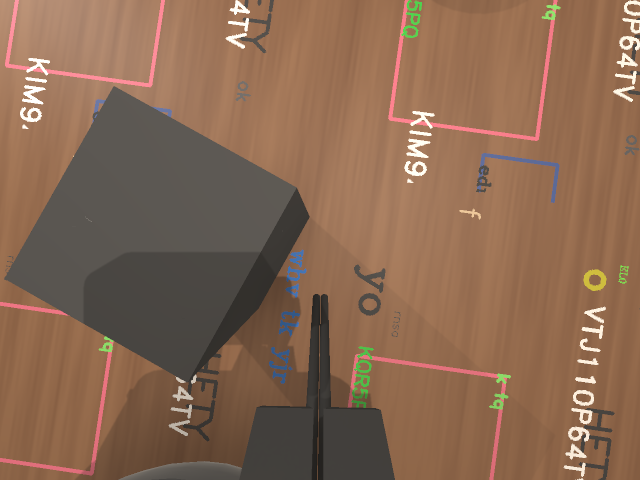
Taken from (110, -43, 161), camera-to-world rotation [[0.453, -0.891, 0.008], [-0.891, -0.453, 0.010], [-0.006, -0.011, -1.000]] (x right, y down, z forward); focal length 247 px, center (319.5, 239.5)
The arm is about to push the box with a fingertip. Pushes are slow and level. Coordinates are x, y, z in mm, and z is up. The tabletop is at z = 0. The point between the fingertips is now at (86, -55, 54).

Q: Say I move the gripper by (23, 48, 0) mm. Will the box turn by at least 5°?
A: Yes.

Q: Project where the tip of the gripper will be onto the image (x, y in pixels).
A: (246, 207)

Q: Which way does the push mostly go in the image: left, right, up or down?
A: up

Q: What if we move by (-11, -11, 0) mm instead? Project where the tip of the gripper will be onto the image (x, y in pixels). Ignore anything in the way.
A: (332, 340)
